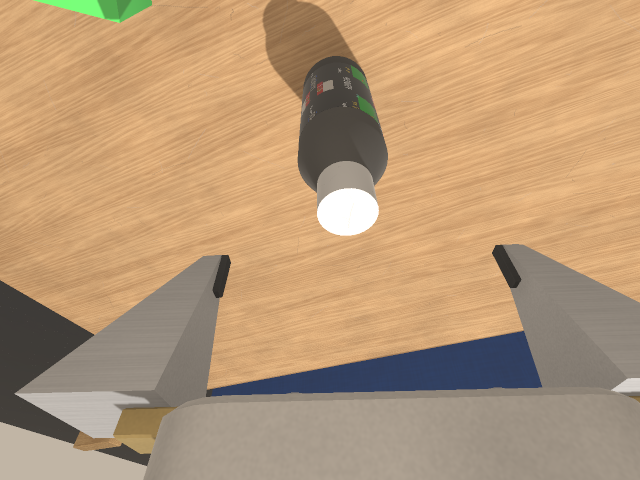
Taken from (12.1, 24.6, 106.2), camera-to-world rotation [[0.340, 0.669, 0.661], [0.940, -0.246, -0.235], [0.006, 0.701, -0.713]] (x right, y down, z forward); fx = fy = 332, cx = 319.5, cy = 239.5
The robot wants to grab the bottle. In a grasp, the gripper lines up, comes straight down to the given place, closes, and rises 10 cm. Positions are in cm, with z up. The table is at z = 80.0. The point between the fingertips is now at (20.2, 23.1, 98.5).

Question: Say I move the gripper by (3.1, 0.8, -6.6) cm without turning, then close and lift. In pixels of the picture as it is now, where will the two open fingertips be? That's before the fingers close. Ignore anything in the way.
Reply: (296, 200) and (461, 193)

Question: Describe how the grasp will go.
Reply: A finger catches its edge, and pushes it aside.

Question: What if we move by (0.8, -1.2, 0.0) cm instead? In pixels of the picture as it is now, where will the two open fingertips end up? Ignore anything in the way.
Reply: (211, 279) and (455, 270)

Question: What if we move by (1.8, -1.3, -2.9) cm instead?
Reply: (238, 243) and (436, 235)

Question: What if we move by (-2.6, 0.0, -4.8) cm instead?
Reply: (218, 125) and (446, 114)

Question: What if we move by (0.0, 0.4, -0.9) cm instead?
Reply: (245, 236) and (496, 226)

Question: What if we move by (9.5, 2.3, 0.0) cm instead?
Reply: (365, 365) and (540, 360)

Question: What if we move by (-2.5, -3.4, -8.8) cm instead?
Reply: (178, 112) and (353, 103)

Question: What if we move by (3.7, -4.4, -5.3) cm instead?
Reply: (212, 248) and (370, 242)

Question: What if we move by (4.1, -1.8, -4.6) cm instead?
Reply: (255, 250) and (422, 244)
